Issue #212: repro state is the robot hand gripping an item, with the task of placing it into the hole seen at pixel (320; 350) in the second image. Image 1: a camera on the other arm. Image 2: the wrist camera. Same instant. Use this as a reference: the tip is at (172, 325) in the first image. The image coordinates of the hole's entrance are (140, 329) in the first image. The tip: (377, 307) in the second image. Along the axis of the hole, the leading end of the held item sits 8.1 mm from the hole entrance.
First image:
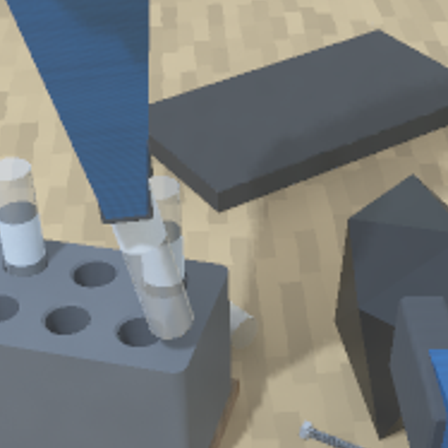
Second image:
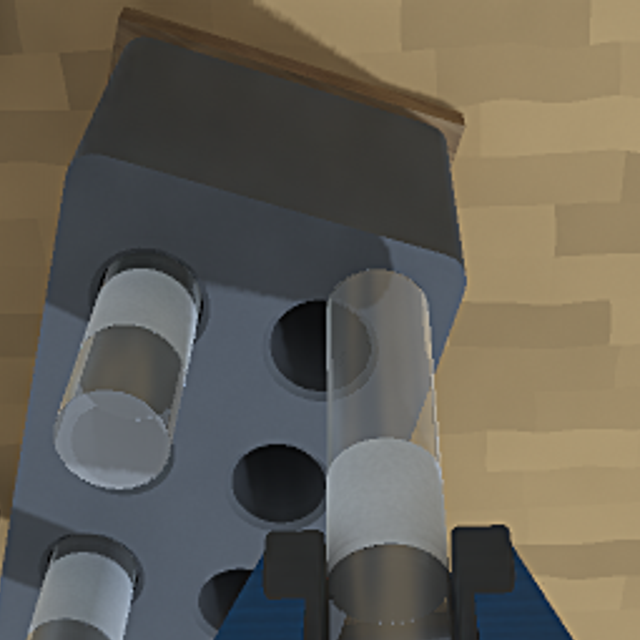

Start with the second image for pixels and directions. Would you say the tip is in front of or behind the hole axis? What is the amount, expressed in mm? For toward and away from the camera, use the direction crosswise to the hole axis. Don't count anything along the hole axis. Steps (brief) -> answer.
The second image: tip at (377, 307), hole at (320, 350)
The first image: tip at (172, 325), hole at (140, 329)
Let g be the gap along the axis, d the offset away from the second image's camera, and s the offset to the right in the second image
s ≈ 8.0 mm
In the second image it looks -6.3 mm out along the axis: 0.47 g + 0.88 d - 0.04 s = -6.3
In the first image it looks 0.3 mm out along the axis: 0.77 g + 0.08 d - 0.63 s = 0.3
Solving: g = 8.1 mm, d = -11.1 mm
=> 11.1 mm in front
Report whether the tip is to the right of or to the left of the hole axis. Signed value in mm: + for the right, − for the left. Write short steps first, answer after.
Tip at (377, 307), hole at (320, 350)
Gap along the axis ≈ 8.1 mm
Pushed straight in, it lands at (376, 282)
Its miss has a component of 55.3 px to the right
Scale that way ≈ 6.92 px/mm
Offset = 55.3 / 6.92 = 8.0 mm
=> +8.0
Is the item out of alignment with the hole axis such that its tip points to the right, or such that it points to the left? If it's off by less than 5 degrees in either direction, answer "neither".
neither
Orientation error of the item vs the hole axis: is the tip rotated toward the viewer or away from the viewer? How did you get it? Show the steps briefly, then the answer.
If it were straight, the item would be seen about 26° from end-on
It's seen about 38° from end-on
Its rear end leans 38 - 26 = 12° away from the viewer, so its tip points toward the viewer
=> Toward
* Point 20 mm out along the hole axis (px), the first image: (135, 279)
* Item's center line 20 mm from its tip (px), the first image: (155, 275)
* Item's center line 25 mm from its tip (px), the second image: (382, 431)
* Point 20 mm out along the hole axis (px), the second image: (317, 420)
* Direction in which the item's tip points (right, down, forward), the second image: [-0.05, -0.77, 0.64]
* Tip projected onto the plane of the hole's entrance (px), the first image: (174, 345)
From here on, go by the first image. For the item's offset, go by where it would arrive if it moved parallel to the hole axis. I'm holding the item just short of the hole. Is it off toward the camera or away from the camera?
It's off toward the camera.
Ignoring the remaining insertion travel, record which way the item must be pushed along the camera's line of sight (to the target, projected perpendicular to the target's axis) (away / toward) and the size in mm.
Away, 9.1 mm
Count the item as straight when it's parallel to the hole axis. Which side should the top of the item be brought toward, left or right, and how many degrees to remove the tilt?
Right, 12°
